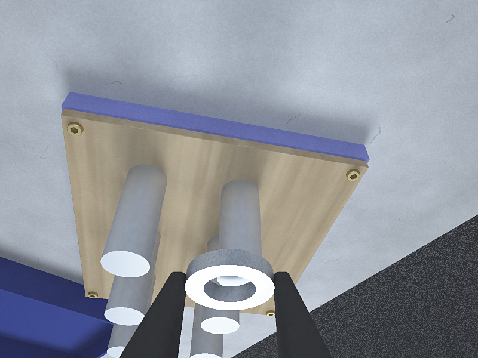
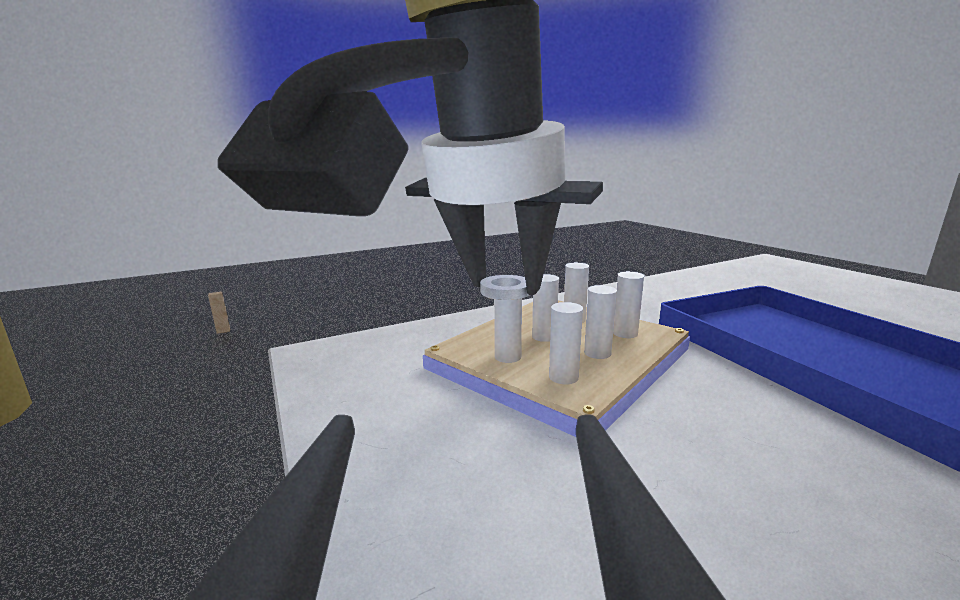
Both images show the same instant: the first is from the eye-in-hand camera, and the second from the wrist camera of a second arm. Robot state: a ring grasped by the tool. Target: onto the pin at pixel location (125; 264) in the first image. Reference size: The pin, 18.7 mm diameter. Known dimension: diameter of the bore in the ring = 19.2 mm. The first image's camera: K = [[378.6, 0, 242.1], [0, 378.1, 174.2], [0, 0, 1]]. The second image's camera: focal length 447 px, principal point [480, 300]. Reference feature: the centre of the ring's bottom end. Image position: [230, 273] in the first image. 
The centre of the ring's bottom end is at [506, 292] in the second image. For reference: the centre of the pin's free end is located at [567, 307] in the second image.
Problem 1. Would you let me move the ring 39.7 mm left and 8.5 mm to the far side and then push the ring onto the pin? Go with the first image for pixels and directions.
Yes. It's already straight, so go ahead.
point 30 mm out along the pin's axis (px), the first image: [105, 343]
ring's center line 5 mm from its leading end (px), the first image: [229, 285]
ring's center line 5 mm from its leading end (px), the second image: [506, 284]
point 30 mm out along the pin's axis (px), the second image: [569, 258]
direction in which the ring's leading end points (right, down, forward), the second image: [0.02, 0.94, 0.33]
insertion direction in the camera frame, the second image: [0.02, 0.94, 0.33]
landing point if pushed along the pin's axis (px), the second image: [506, 298]
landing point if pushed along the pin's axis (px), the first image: [230, 263]
